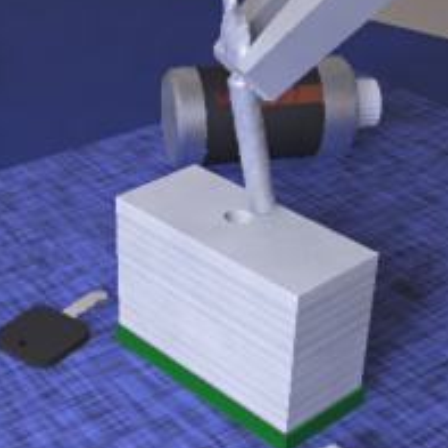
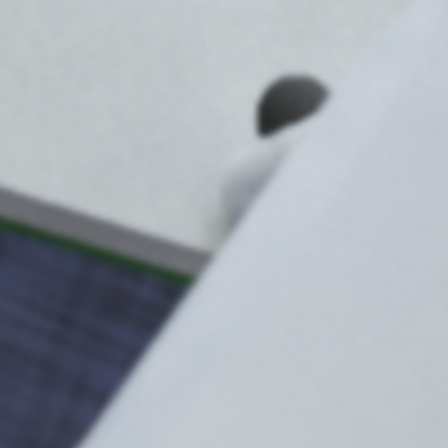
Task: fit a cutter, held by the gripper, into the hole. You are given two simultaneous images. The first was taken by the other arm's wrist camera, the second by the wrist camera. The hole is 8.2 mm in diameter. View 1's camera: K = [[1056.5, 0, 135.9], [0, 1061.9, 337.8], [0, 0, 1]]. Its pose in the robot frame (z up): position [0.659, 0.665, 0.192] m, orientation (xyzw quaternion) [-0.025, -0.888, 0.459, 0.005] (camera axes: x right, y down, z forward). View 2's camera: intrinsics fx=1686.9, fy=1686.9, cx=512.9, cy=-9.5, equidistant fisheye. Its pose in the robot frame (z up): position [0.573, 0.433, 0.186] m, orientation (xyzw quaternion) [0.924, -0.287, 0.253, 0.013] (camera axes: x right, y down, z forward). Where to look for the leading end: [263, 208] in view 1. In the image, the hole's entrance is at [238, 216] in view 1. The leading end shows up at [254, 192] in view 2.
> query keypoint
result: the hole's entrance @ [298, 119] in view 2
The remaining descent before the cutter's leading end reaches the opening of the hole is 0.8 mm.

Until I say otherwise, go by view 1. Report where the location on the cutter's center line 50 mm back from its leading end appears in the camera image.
[236, 41]
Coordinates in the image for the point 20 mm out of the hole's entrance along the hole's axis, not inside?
[241, 149]
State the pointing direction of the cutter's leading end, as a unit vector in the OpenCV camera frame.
[0.21, 0.75, 0.62]
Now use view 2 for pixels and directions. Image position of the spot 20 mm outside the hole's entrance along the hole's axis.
[393, 106]
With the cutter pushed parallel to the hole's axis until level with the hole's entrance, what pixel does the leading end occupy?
[251, 192]
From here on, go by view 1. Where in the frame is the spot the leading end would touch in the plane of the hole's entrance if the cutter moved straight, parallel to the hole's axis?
[262, 211]
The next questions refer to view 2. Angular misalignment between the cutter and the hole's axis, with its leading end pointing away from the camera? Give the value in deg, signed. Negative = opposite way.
-8
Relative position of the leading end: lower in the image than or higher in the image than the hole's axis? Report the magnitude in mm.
lower, 5.9 mm
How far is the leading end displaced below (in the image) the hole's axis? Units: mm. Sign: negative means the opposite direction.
5.9
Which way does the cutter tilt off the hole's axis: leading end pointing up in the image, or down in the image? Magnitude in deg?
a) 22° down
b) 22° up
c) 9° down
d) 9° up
c
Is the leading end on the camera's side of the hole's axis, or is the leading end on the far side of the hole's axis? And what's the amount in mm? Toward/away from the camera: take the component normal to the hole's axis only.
camera's side, 4.9 mm
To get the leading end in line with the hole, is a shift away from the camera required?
yes
